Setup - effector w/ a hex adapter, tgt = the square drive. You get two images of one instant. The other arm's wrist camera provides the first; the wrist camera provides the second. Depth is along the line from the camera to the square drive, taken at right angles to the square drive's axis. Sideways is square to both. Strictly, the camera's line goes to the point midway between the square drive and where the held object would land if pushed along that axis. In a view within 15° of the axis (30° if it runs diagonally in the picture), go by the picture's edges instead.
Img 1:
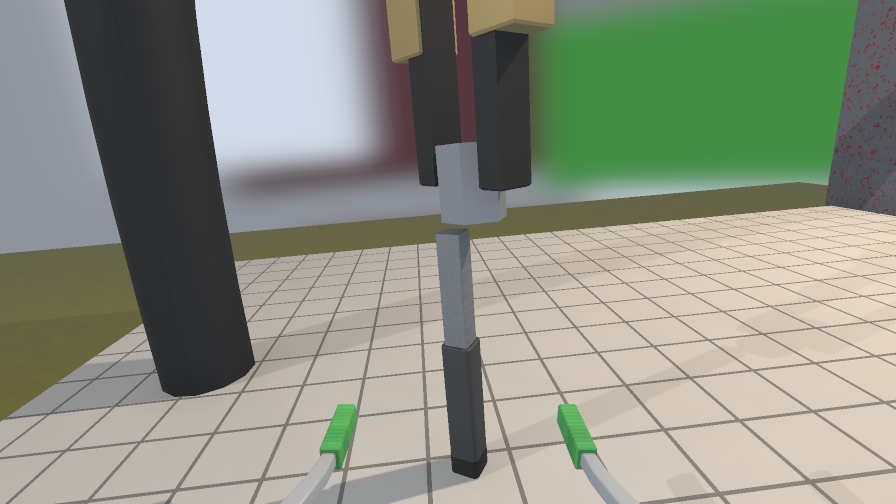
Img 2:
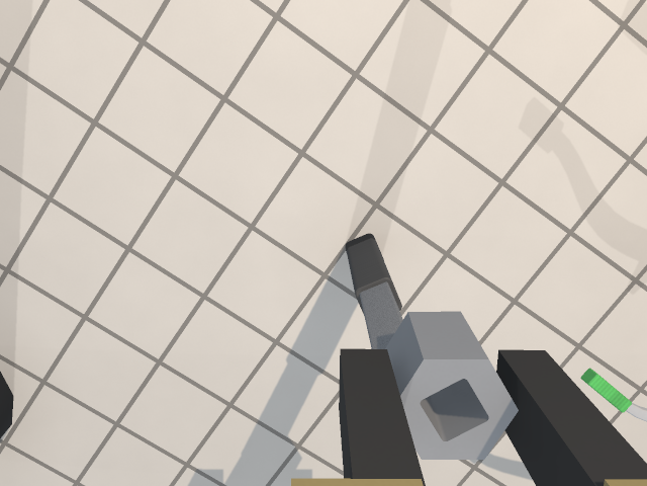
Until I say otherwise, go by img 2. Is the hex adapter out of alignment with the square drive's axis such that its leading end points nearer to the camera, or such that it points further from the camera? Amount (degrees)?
2.5° further
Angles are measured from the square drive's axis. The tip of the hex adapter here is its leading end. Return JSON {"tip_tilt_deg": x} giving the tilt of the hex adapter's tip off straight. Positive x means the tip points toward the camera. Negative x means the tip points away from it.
{"tip_tilt_deg": -2.5}
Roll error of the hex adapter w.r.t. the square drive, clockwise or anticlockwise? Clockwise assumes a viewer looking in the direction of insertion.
anticlockwise
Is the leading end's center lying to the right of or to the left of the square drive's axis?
right
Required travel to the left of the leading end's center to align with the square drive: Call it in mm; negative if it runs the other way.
11.3
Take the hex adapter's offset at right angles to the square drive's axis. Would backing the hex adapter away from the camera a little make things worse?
No
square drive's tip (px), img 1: (452, 231)
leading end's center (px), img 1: (474, 219)
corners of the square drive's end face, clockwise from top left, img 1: (434, 234), (446, 228), (469, 228), (458, 235)
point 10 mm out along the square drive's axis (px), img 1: (450, 210)
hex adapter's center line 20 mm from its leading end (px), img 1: (471, 176)
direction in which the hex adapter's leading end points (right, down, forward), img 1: [0.08, 0.97, 0.22]
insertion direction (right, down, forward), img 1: [0.08, 0.96, 0.27]
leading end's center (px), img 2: (433, 353)
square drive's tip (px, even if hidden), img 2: (398, 364)
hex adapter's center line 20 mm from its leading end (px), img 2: (444, 383)
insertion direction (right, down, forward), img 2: [-0.01, -0.25, 0.97]
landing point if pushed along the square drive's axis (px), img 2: (429, 346)
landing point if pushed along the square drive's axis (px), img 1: (475, 231)
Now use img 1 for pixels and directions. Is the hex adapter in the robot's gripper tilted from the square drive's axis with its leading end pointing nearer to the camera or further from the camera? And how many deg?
3.0° nearer
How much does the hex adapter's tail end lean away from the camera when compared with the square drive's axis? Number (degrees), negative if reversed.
3.0
